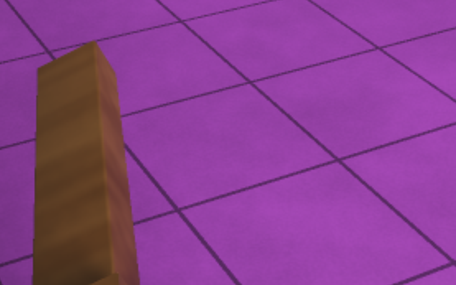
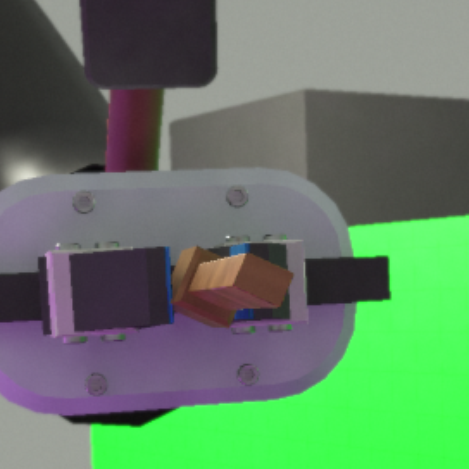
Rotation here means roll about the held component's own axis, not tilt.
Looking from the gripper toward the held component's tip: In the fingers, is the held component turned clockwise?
No

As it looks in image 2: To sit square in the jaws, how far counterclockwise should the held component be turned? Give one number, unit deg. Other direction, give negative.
27
